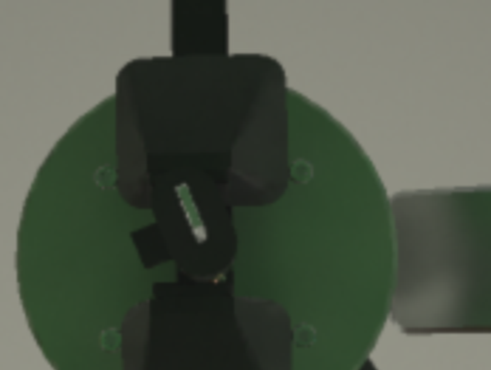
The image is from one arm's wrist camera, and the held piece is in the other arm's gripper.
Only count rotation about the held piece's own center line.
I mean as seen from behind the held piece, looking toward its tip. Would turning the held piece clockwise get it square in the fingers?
No
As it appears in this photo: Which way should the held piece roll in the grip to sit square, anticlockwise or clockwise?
Clockwise
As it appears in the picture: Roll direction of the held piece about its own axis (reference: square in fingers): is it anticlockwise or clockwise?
Anticlockwise
